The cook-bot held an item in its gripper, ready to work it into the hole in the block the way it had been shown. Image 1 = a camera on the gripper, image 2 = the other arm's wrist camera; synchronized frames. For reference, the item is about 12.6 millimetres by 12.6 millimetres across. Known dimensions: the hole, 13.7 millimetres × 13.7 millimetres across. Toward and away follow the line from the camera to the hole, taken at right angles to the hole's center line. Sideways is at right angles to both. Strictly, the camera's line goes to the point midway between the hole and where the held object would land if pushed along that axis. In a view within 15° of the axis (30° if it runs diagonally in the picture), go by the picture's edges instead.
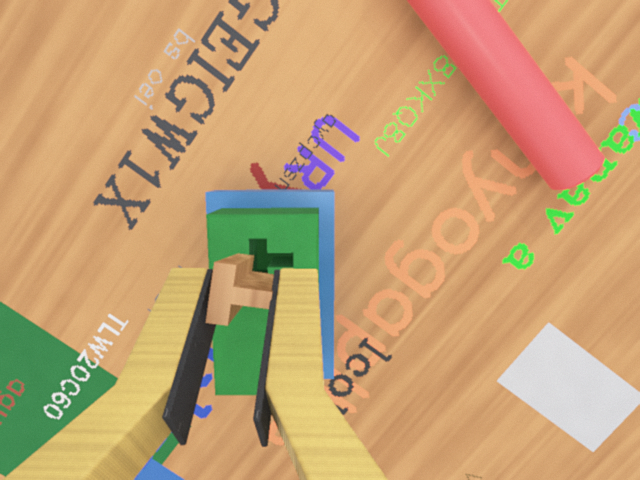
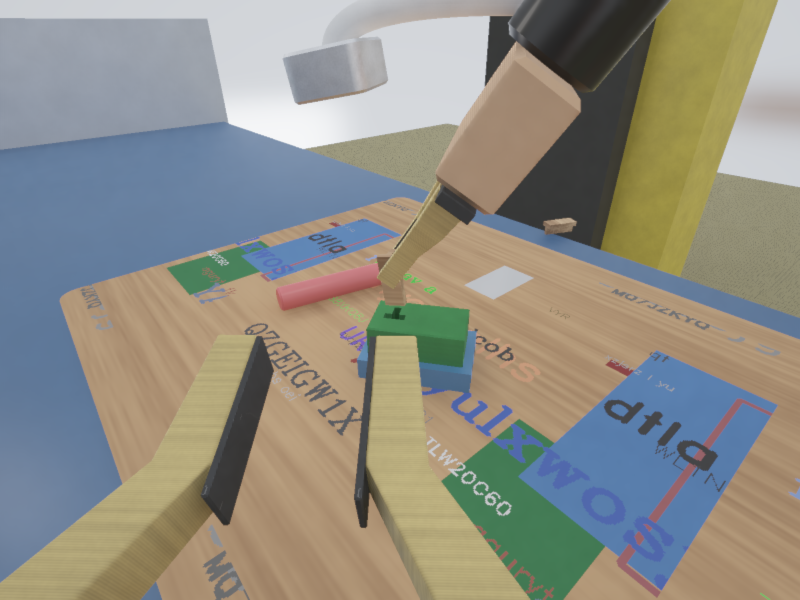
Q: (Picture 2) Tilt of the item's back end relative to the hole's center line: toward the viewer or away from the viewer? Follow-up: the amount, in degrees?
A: 5° away

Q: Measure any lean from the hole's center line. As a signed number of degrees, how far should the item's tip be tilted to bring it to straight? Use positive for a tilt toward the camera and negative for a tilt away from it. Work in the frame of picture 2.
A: -5°

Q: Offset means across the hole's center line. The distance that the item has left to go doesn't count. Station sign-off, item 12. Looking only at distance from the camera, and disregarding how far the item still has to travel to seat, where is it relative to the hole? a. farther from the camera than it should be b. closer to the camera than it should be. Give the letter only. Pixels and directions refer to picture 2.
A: b

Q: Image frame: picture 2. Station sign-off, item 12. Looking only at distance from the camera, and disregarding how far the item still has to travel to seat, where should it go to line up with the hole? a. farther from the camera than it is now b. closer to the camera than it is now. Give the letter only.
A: a

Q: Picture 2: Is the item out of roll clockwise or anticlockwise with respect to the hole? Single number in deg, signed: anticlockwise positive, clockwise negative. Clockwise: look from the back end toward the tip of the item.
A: -9

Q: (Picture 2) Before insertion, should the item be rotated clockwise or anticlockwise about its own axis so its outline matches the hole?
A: anticlockwise

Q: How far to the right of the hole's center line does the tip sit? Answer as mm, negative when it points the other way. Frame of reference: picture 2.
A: 1.9
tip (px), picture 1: (257,278)
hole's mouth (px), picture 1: (271,260)
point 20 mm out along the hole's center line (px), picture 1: (262,277)
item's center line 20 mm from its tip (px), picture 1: (248,288)
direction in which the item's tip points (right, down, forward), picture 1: [-0.05, -0.01, 1.00]
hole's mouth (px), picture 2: (395,313)
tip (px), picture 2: (398,300)
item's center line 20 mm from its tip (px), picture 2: (393,271)
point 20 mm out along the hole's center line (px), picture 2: (395,286)
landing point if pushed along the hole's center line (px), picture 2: (399,315)
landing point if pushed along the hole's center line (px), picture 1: (262,268)
